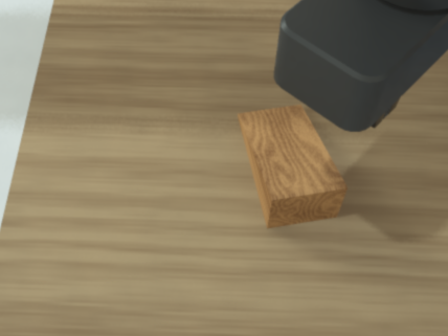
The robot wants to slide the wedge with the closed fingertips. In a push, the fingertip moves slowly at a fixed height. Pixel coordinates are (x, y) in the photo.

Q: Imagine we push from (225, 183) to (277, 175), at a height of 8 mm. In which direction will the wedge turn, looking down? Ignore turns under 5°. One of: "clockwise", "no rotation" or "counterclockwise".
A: no rotation
